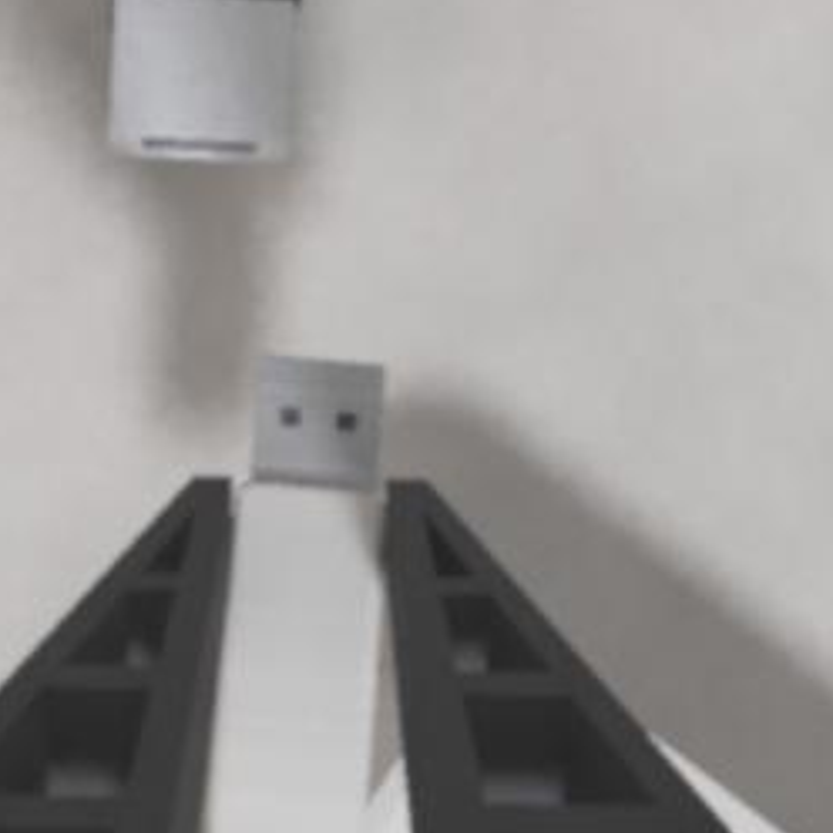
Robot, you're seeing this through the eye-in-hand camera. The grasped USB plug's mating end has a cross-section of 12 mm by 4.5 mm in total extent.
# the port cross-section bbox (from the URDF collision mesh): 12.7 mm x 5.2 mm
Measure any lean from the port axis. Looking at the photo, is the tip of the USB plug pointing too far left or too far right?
It's pointing too far right.
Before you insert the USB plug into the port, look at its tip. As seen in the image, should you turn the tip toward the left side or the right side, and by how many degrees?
The left side, 3.7 degrees
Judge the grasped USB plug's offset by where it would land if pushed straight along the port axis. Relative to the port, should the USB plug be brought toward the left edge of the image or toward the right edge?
It should be brought toward the left edge.
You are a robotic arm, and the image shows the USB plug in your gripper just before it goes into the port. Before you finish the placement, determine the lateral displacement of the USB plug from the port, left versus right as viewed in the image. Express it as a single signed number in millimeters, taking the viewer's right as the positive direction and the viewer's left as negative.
+13.2 mm
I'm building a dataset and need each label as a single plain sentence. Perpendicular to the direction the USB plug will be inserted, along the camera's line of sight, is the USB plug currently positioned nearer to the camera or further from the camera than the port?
It is positioned nearer to the camera.
